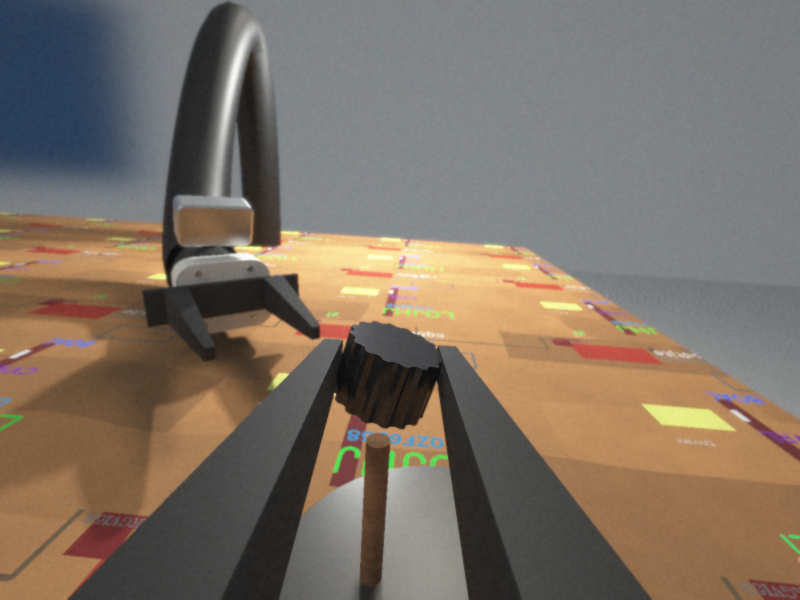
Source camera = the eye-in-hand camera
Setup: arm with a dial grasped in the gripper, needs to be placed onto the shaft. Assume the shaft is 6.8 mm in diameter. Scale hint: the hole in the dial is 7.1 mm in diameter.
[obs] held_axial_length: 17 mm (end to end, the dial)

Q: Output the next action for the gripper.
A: Tilt the dial's back end 15° left, pivoting on its lower end. Move the dial 0.7 mm right and 0.9 mm closer to the camera. Then push it straight on.
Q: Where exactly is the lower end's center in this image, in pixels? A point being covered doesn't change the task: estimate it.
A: (378, 398)
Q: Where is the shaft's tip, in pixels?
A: (378, 440)
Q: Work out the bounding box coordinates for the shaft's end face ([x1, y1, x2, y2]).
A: [366, 433, 390, 448]
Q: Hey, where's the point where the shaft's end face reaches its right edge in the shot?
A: (390, 440)
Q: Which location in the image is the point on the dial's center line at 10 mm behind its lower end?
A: (389, 366)
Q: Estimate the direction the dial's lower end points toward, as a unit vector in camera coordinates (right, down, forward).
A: [-0.31, 0.91, 0.26]
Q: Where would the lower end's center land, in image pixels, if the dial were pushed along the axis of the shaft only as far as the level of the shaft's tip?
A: (375, 438)
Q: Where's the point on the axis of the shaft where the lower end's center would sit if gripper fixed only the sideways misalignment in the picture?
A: (380, 400)
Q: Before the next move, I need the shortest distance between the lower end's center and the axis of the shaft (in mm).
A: 1.1
